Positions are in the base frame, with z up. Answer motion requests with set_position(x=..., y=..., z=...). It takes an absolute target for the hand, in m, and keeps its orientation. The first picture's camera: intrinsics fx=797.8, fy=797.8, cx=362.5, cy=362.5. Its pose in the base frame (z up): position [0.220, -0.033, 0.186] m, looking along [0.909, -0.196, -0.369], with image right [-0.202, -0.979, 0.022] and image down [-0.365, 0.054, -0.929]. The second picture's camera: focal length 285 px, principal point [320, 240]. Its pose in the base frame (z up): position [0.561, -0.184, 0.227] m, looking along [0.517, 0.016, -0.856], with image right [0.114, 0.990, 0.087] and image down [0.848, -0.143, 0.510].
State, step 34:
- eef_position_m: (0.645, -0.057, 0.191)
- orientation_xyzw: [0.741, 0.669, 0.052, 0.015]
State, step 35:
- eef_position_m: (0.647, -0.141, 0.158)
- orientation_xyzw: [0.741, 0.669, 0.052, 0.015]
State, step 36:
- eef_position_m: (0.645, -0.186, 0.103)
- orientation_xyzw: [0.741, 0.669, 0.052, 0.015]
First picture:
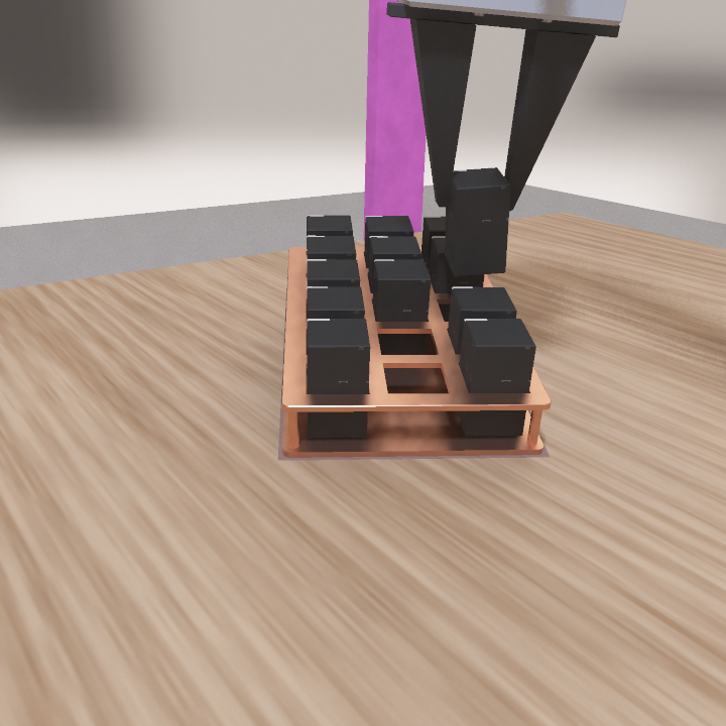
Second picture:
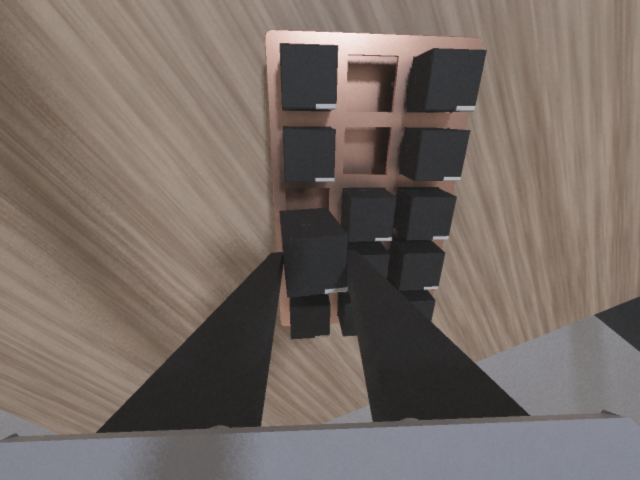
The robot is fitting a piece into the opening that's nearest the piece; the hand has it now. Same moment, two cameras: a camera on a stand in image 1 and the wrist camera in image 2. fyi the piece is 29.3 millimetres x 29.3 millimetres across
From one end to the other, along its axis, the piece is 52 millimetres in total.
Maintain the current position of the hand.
set_position(x=0.645, y=-0.186, z=0.103)
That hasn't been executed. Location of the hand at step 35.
(0.647, -0.141, 0.158)
